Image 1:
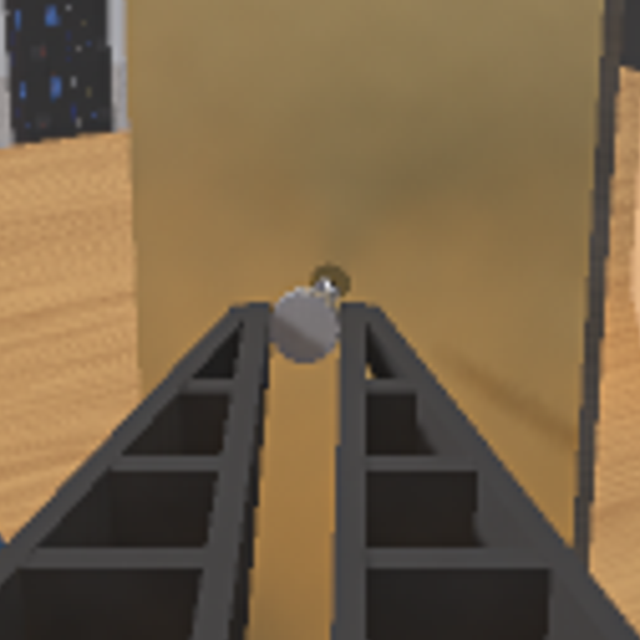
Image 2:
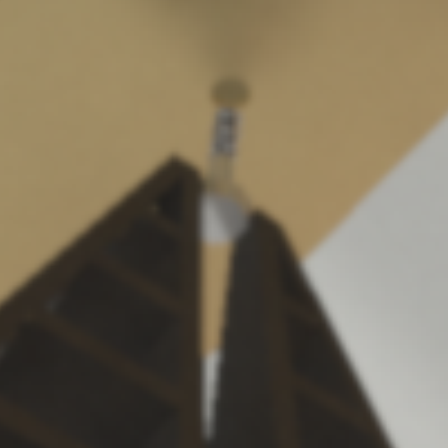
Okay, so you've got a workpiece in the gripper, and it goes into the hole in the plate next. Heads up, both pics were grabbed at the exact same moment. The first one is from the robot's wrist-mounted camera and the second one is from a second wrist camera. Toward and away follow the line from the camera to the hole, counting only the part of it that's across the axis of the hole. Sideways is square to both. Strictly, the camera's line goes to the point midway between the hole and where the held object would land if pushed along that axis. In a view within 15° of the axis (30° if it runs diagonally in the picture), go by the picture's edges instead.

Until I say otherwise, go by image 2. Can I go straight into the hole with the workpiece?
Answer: No. Tilt the workpiece's tail end 5 degrees right and 6 degrees closer to the camera, pivoting on its tip. Then guide it straight in.

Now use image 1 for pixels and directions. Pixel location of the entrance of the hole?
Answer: (330, 284)

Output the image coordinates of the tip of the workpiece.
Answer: (325, 293)

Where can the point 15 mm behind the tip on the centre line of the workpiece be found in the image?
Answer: (306, 324)

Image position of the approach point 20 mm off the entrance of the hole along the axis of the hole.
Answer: (301, 351)

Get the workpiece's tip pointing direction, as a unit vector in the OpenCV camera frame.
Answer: [0.11, -0.21, 0.97]

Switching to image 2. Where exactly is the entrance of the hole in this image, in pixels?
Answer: (230, 94)

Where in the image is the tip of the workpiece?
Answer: (228, 115)

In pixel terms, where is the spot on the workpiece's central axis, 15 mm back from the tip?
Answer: (215, 208)

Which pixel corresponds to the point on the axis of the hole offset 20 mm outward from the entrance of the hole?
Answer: (230, 202)

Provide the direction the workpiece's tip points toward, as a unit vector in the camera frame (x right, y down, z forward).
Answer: [0.07, -0.68, 0.73]

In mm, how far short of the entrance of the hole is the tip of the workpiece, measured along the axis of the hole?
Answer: 3.8 mm

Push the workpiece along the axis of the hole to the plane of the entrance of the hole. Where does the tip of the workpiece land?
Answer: (228, 96)

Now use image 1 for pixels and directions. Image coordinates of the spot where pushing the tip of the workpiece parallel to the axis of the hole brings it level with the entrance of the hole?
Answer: (330, 281)

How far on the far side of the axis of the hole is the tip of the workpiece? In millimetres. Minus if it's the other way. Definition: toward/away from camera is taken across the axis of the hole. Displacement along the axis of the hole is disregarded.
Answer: -0.3

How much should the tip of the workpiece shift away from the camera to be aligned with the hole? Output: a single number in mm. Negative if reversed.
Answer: 0.3
